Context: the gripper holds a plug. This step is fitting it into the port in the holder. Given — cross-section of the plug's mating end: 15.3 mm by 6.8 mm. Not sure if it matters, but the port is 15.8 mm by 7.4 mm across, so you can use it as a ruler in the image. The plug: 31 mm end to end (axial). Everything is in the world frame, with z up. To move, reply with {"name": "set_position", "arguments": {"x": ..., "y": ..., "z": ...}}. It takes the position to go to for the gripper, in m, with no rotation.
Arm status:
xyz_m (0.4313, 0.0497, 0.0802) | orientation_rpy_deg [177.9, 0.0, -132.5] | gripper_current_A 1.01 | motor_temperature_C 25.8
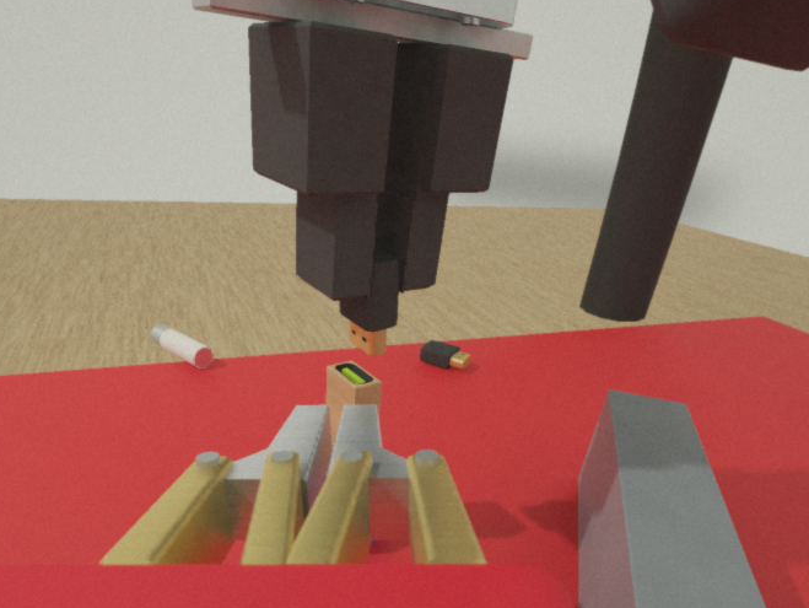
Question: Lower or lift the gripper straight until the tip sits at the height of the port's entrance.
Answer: {"name": "set_position", "arguments": {"x": 0.4313, "y": 0.0497, "z": 0.0698}}
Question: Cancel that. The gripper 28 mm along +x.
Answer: {"name": "set_position", "arguments": {"x": 0.4593, "y": 0.0497, "z": 0.0802}}
